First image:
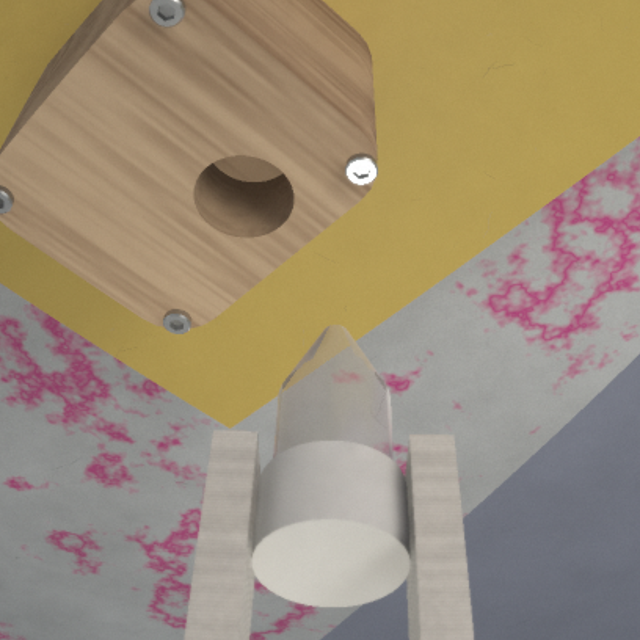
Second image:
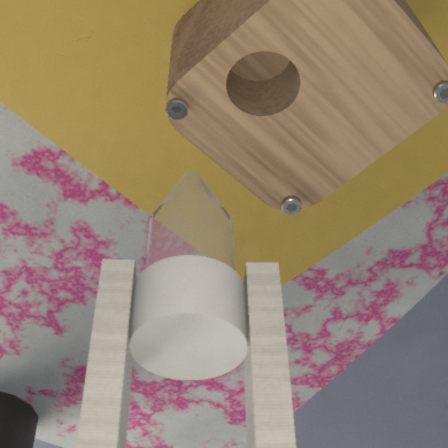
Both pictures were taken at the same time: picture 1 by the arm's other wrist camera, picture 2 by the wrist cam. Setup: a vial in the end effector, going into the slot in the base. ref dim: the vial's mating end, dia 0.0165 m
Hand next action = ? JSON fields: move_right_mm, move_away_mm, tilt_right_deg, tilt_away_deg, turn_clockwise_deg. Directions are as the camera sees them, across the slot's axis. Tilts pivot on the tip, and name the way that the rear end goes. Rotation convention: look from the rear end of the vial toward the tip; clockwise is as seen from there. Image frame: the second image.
{"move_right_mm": 18.0, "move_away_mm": 0.1, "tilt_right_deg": 0, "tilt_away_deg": -3, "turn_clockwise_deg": 0}
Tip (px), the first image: (335, 334)
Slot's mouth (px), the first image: (243, 197)
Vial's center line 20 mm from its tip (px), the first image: (333, 427)
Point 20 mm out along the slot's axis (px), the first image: (233, 264)
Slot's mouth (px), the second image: (263, 84)
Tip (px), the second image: (191, 178)
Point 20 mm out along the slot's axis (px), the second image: (269, 126)
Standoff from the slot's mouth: 38.7 mm
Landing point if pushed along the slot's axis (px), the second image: (194, 88)
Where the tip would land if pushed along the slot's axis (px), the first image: (337, 192)
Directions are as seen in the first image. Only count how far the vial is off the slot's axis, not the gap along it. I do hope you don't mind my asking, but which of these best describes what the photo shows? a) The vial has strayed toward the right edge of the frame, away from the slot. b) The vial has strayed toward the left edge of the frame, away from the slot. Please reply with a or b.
a
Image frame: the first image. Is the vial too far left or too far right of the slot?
right
